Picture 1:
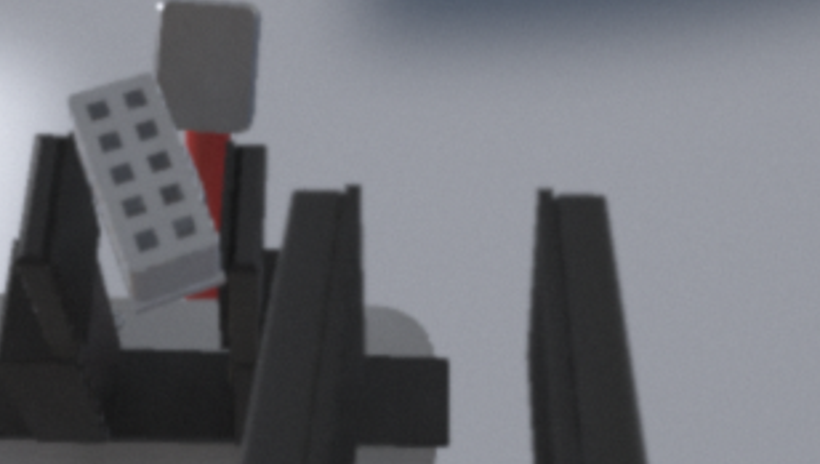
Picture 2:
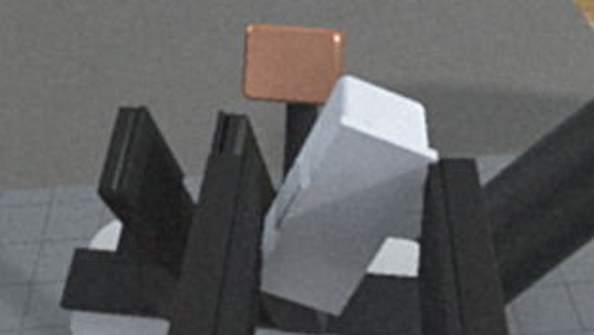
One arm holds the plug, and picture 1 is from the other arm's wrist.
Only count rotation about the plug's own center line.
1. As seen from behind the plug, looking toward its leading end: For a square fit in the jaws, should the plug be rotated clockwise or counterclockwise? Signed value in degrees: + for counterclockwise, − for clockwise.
24
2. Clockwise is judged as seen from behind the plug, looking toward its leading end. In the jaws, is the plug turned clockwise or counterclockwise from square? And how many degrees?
Clockwise, 24°
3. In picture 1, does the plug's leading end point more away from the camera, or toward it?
Toward
